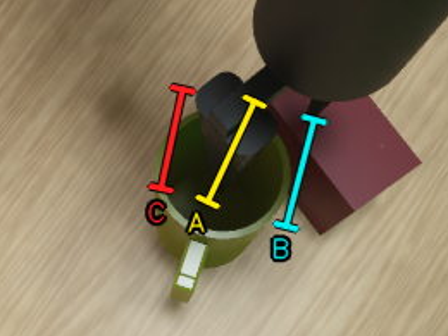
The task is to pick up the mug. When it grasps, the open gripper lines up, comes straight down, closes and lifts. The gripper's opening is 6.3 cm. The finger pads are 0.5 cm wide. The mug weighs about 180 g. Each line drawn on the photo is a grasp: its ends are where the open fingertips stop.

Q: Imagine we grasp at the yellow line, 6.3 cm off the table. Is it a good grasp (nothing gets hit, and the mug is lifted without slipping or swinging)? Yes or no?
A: Yes
